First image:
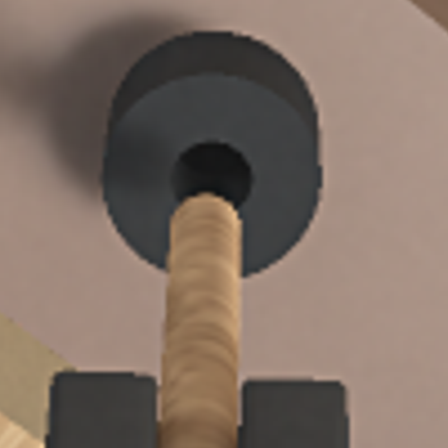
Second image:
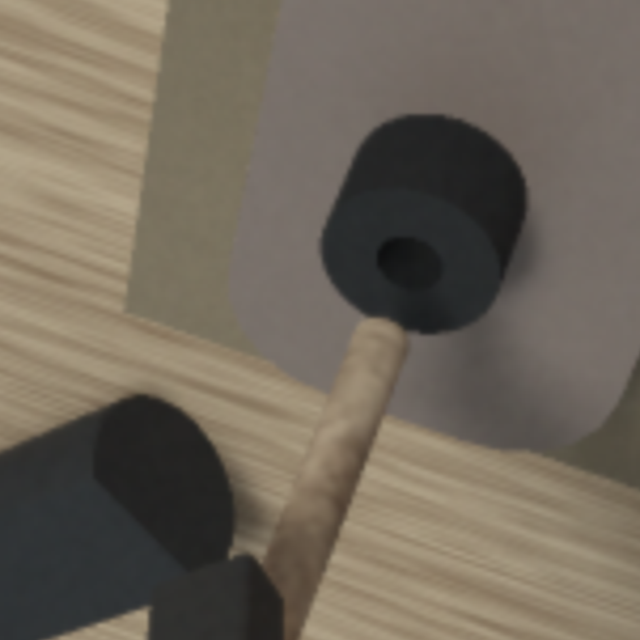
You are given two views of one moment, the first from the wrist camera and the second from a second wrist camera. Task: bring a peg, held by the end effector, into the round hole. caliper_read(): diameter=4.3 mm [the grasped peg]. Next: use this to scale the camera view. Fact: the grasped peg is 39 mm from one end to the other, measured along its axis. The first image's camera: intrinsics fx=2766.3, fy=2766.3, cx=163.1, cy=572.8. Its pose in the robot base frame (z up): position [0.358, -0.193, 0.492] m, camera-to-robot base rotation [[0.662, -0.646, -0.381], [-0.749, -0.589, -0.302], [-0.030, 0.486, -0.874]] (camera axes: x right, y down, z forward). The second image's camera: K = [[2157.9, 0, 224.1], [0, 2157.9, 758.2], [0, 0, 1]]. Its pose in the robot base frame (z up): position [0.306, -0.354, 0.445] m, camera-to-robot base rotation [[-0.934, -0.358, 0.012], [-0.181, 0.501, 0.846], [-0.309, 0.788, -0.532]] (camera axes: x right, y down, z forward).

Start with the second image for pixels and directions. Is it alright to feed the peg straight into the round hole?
Yes. It's lined up and straight, so push it straight in.

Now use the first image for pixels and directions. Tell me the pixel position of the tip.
(205, 226)

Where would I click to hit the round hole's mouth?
(211, 180)

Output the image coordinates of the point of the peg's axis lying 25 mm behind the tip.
(198, 400)

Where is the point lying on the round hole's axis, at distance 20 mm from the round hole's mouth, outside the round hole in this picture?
(206, 302)

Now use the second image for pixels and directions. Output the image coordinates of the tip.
(382, 338)

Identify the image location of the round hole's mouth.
(409, 263)

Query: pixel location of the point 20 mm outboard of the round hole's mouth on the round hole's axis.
(336, 448)

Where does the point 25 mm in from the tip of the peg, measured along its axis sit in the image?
(286, 585)

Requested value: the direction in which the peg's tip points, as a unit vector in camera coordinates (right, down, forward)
[0.31, -0.79, 0.54]

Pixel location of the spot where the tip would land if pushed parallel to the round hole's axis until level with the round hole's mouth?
(411, 266)

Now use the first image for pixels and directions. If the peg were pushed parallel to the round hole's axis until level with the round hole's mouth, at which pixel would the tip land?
(207, 179)
